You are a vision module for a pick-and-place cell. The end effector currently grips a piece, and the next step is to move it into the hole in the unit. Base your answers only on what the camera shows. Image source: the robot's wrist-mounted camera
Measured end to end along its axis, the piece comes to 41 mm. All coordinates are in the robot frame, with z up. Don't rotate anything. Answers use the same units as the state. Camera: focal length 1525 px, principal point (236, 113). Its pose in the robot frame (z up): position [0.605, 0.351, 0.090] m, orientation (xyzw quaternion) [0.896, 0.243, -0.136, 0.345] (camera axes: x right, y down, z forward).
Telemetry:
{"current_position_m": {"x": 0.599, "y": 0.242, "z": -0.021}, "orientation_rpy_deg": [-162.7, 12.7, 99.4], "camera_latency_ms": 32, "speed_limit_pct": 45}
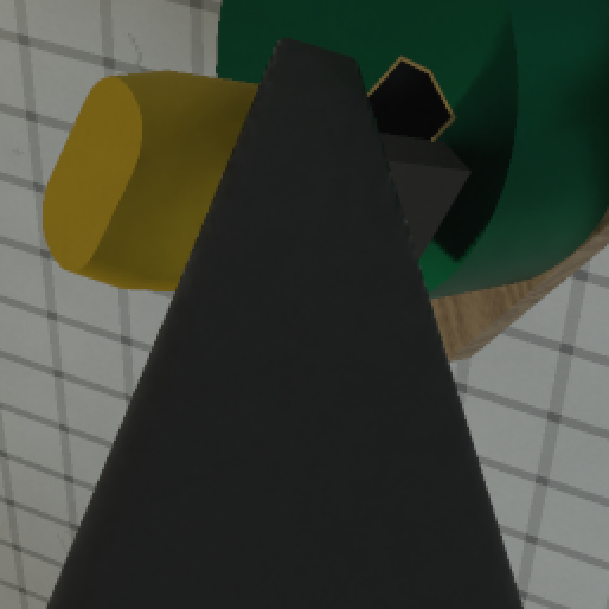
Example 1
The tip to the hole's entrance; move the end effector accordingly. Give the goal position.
{"x": 0.592, "y": 0.243, "z": -0.030}

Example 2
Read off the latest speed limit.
45%
